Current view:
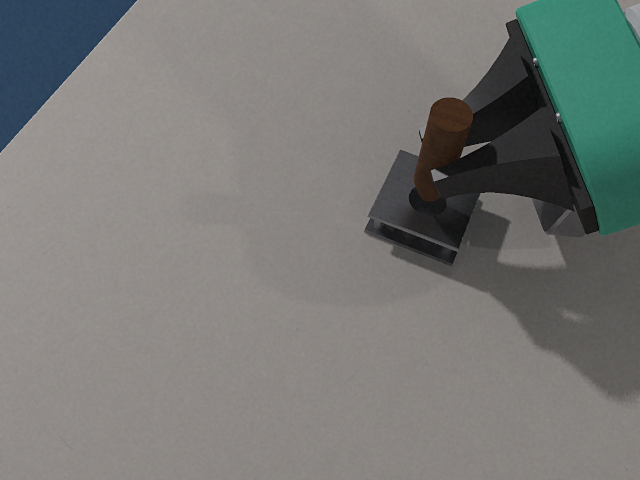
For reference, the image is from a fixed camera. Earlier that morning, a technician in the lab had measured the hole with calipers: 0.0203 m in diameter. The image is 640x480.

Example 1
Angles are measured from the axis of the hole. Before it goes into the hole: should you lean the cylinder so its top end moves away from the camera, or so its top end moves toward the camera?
away

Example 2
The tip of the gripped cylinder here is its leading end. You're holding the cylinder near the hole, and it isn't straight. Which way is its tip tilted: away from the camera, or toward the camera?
away
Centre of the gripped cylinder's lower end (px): (429, 192)
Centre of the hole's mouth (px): (428, 199)
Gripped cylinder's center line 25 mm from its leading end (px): (437, 164)
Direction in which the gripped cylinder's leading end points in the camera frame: [-0.04, 0.49, 0.87]
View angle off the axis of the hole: 40°
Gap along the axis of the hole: 7 mm
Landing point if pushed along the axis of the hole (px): (426, 200)
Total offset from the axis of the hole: 1 mm
